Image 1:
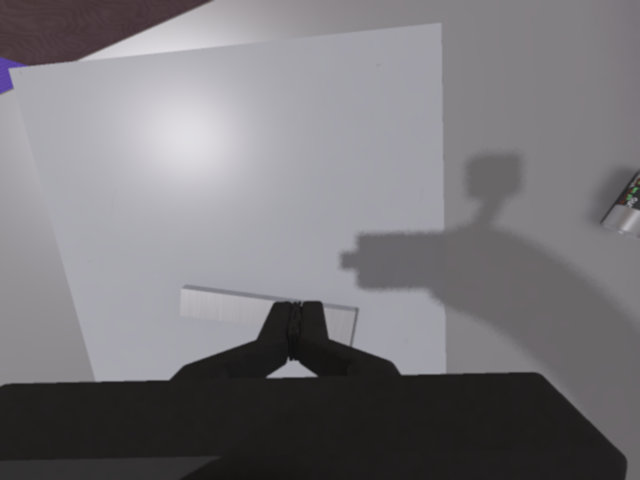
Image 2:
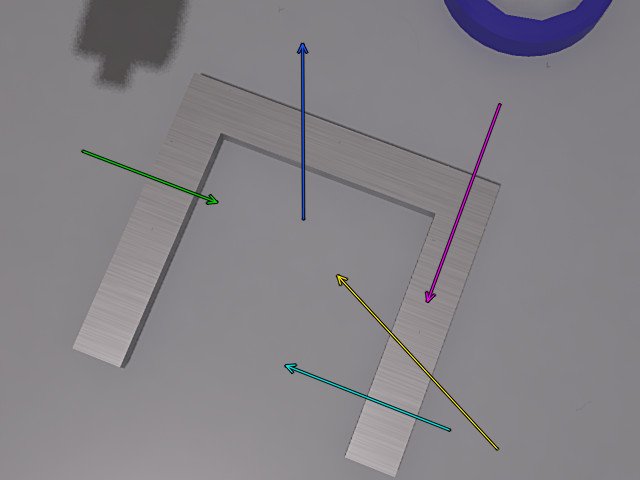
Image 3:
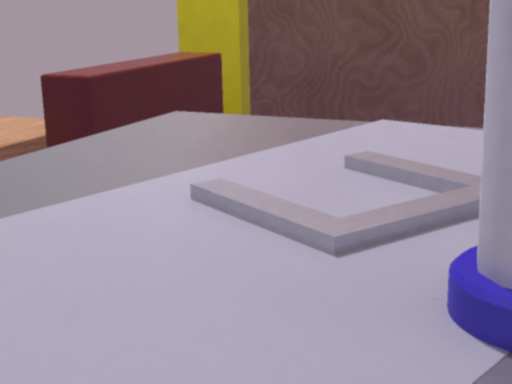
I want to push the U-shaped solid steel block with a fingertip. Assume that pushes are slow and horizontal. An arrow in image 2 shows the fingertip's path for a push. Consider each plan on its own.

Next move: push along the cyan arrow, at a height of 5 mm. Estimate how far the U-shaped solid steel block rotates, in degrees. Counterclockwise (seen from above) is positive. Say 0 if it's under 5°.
-21

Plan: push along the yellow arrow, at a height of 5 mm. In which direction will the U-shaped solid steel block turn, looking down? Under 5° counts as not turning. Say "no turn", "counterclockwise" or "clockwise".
no turn

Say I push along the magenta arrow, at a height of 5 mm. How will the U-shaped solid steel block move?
It slides, and turns clockwise by about 30° (seen from above).
